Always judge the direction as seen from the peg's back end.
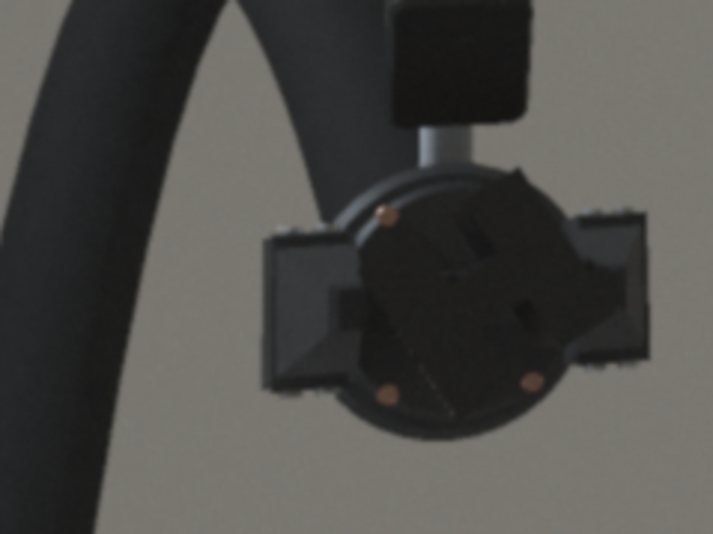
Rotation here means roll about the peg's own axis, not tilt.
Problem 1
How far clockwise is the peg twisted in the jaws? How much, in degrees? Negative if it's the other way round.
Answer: +31.2
